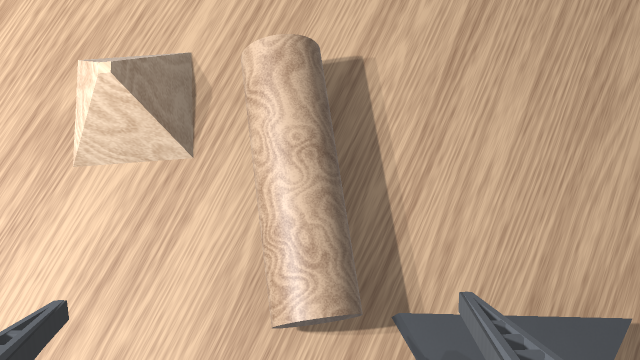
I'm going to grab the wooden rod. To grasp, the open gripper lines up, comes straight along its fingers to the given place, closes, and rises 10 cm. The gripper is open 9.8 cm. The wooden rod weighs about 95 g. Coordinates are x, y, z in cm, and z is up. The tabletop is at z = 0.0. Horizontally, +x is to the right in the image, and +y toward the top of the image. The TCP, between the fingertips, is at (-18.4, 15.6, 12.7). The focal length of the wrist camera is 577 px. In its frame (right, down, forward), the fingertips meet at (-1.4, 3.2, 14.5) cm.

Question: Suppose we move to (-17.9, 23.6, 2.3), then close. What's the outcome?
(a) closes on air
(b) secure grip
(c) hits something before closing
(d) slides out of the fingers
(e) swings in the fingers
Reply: b

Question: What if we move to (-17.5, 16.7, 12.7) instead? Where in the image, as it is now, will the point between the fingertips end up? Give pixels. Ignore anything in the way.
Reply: (298, 260)

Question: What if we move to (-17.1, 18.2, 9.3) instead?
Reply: (317, 231)

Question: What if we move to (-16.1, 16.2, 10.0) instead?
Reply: (350, 291)
